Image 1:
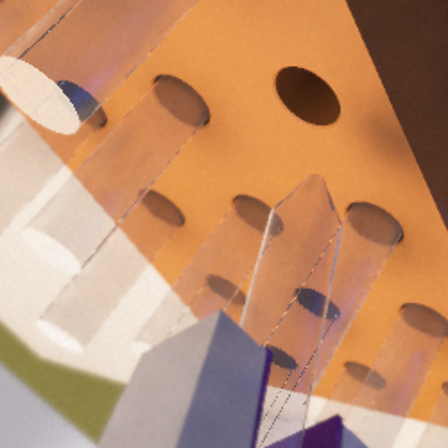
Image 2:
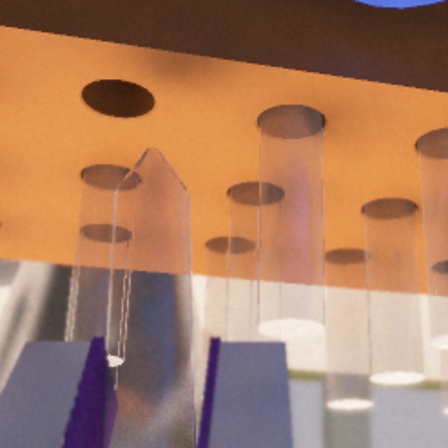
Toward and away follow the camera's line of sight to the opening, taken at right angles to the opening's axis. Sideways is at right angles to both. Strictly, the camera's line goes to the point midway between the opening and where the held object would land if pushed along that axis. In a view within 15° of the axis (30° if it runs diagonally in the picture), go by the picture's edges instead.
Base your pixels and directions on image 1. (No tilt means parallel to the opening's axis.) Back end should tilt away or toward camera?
away

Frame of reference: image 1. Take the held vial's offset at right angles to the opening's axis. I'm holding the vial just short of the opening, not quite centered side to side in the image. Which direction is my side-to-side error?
Rightward.

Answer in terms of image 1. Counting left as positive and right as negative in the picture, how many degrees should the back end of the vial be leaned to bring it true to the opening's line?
13°

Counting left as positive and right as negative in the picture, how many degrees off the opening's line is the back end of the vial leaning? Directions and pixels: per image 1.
-13°
